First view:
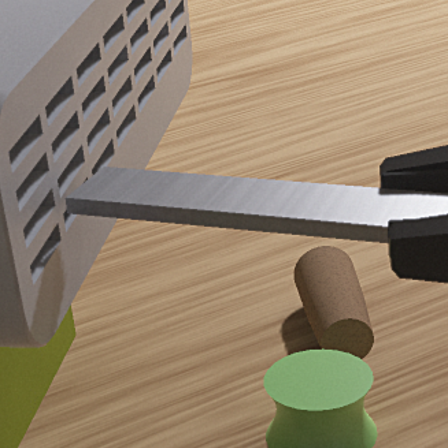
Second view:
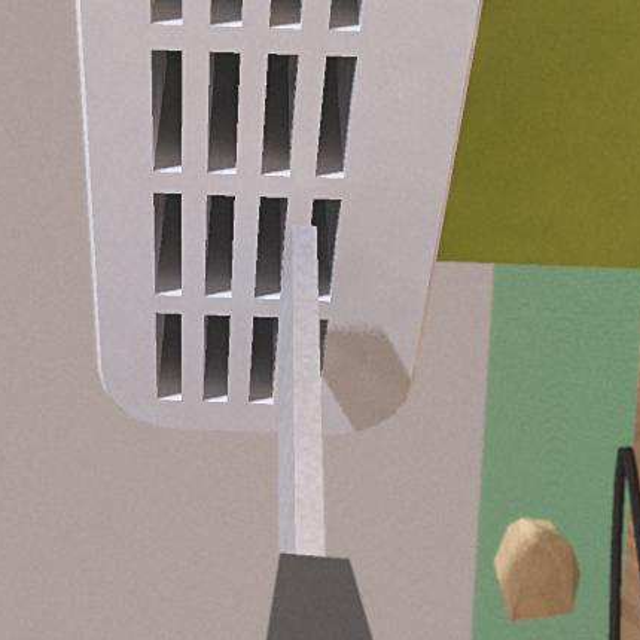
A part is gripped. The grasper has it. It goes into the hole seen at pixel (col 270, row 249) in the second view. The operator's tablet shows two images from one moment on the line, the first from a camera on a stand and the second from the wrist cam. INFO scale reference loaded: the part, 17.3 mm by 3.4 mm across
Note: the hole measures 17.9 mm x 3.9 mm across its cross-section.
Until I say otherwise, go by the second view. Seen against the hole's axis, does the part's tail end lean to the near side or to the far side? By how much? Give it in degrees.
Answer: Far side, 11 degrees

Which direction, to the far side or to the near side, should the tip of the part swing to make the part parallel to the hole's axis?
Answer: Far side

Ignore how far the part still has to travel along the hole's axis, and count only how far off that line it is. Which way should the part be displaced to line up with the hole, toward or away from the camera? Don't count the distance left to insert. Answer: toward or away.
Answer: toward

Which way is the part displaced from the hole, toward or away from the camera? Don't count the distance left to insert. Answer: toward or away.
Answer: away

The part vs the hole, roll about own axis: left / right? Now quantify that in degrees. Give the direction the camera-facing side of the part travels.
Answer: Right, 3 degrees

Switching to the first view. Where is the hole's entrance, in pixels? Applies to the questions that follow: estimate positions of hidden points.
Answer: [71, 170]

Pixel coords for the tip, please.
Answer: [85, 189]

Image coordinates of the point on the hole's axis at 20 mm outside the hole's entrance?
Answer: [169, 169]

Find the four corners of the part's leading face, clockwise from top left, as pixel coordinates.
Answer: [64, 197], [103, 166], [104, 181], [66, 213]

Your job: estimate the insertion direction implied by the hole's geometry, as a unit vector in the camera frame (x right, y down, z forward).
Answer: [-0.98, -0.01, 0.17]

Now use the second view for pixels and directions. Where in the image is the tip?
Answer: [296, 267]

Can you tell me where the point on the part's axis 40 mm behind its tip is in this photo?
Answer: [299, 504]

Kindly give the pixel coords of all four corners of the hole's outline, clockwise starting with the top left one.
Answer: [259, 196], [288, 197], [280, 299], [254, 298]

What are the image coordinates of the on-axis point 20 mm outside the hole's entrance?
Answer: [270, 339]

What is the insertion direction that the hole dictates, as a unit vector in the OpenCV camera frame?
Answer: [0.04, -0.71, 0.71]

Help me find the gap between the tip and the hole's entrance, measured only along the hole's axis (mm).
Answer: 2.6 mm

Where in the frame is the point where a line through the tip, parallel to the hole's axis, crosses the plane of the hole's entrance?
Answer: [296, 256]

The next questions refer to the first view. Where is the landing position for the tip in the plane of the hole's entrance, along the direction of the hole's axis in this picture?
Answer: [73, 189]
